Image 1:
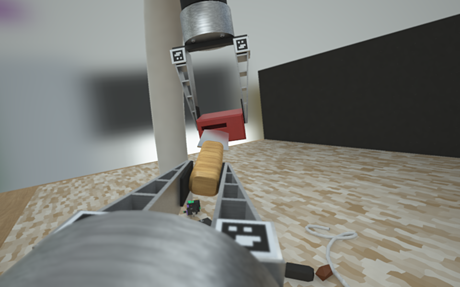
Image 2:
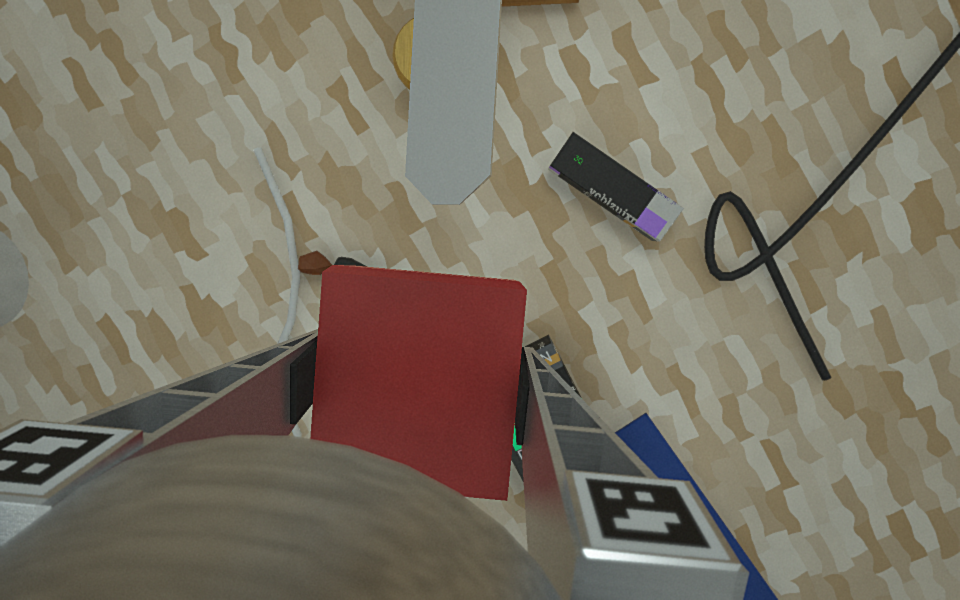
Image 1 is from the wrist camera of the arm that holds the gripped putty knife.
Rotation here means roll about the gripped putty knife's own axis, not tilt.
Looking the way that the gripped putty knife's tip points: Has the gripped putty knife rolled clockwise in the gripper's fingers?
yes
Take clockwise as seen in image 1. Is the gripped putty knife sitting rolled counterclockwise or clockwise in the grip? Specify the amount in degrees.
clockwise, 6°
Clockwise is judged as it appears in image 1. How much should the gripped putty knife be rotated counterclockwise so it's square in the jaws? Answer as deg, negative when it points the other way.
6
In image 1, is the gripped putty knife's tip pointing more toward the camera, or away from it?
away
